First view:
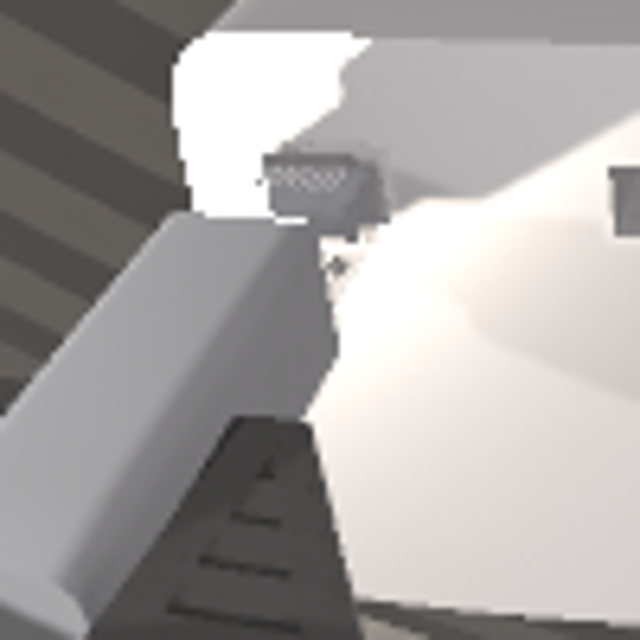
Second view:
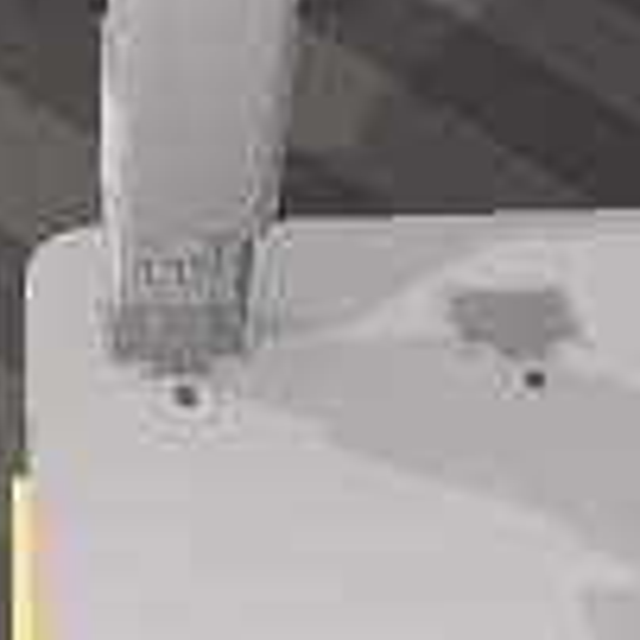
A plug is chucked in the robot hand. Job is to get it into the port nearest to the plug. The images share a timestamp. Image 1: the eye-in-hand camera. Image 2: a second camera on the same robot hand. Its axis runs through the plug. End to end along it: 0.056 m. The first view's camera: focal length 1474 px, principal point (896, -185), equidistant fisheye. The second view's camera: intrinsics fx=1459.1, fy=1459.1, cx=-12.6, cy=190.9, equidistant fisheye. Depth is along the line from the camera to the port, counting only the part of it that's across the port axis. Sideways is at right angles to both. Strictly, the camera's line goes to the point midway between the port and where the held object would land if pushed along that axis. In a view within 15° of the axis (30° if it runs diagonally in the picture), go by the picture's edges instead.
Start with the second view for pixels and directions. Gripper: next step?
It's lined up and straight, so guide it straight in.
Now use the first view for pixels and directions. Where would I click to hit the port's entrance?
(323, 186)
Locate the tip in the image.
(315, 198)
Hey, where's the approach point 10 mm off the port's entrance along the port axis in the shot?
(284, 242)
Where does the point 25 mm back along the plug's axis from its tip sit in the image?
(206, 355)
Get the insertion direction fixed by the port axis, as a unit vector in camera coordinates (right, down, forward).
[0.00, -0.26, 0.97]
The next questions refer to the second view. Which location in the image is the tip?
(177, 314)
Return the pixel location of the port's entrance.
(176, 330)
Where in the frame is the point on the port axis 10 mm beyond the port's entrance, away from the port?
(181, 251)
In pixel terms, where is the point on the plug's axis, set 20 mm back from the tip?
(188, 143)
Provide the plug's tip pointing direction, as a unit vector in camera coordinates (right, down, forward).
[0.04, 0.76, 0.64]
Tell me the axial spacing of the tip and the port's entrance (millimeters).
2.1 mm
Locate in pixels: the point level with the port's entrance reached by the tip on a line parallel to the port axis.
(176, 330)
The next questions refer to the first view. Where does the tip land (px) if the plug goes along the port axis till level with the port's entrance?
(323, 187)
